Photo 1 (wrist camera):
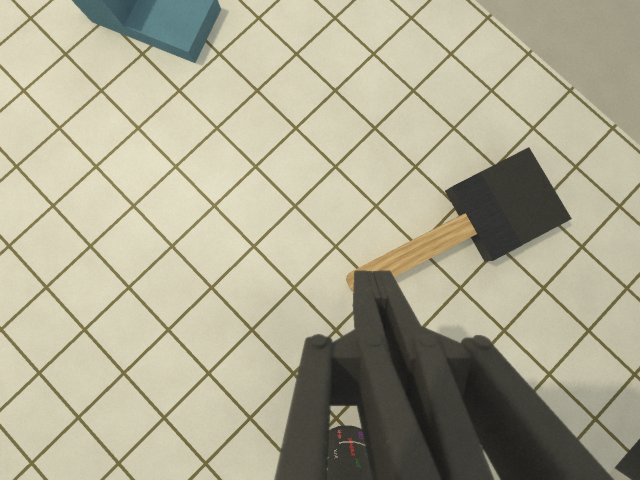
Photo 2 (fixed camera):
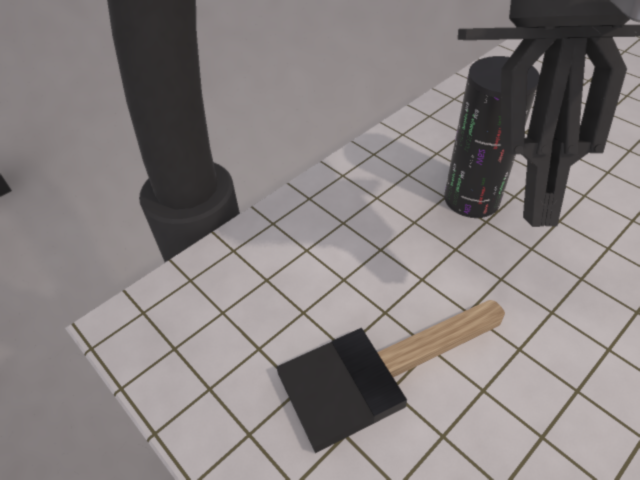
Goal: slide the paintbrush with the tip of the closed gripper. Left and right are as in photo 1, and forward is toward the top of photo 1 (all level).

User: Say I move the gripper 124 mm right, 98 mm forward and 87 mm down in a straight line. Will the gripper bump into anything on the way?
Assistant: No.
